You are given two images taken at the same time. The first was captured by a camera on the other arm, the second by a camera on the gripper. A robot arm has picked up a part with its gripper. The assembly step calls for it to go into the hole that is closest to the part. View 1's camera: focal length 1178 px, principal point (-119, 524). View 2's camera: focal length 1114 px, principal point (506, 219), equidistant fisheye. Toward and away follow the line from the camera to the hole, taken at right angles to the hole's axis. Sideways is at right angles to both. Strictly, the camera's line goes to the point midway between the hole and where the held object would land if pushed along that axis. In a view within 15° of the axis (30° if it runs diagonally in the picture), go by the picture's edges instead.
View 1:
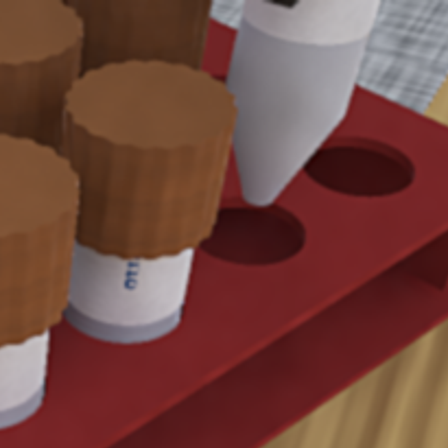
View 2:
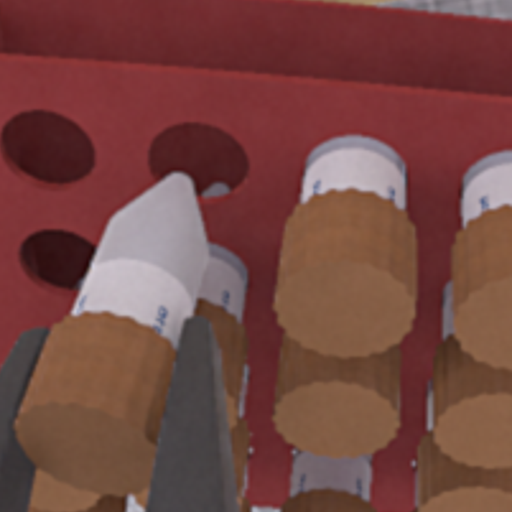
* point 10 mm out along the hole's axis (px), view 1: (261, 164)
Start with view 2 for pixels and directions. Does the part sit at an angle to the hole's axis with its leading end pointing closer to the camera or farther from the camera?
closer
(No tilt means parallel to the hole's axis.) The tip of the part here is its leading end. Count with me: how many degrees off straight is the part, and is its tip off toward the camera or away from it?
2 degrees, toward the camera.
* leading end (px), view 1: (257, 197)
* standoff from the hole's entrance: 4 mm
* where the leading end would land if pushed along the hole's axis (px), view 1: (252, 221)
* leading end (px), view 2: (180, 182)
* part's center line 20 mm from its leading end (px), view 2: (145, 278)
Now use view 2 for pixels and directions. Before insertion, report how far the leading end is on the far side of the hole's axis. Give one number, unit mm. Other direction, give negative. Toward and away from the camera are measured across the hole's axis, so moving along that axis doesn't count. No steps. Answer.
1
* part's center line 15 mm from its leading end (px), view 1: (286, 90)
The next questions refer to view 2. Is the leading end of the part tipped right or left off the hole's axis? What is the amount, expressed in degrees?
4° right
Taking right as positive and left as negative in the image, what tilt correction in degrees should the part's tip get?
-4°
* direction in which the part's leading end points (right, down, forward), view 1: [-0.01, 0.70, 0.72]
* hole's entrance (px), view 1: (246, 230)
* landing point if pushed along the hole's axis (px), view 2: (184, 167)
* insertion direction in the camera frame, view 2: [-0.05, -0.66, 0.75]
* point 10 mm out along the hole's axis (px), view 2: (187, 208)
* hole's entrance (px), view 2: (198, 164)
